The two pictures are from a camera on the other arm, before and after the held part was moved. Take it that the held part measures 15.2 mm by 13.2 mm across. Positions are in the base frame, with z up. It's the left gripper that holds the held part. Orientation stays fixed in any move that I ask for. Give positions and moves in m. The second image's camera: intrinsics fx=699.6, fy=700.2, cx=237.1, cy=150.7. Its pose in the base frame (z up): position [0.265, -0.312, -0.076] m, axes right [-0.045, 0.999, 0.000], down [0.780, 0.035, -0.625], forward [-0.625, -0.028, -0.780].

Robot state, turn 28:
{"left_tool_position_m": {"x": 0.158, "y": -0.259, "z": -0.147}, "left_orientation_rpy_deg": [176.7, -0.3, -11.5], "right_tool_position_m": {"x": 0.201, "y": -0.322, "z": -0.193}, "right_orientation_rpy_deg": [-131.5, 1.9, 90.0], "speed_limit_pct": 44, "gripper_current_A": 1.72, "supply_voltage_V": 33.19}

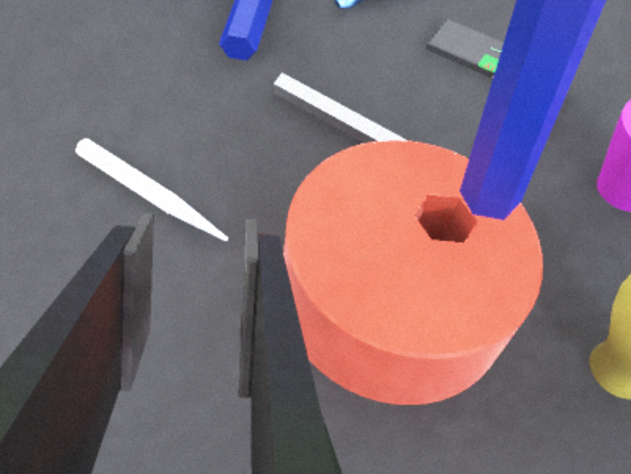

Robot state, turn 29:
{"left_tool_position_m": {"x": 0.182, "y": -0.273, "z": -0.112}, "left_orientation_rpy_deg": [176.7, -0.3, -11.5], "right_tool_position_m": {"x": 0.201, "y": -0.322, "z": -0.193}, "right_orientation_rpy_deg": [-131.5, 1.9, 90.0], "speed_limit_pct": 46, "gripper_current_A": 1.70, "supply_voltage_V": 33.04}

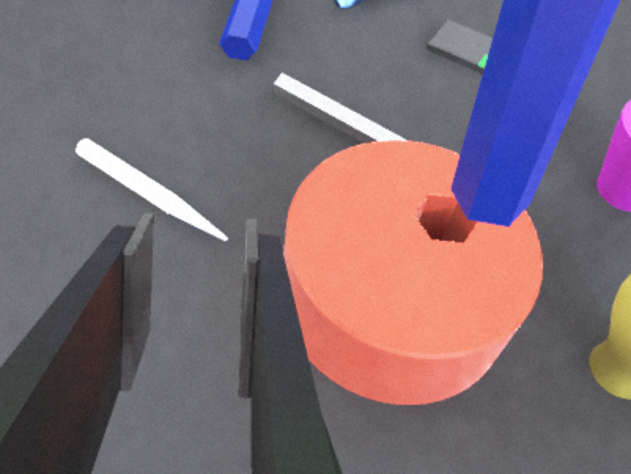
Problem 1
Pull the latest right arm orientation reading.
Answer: [-131.5, 1.9, 90.0]
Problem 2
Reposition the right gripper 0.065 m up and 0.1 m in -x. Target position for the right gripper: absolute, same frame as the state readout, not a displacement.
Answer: {"x": 0.101, "y": -0.322, "z": -0.128}
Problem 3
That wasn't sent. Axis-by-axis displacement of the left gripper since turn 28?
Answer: {"x": 0.024, "y": -0.014, "z": 0.035}
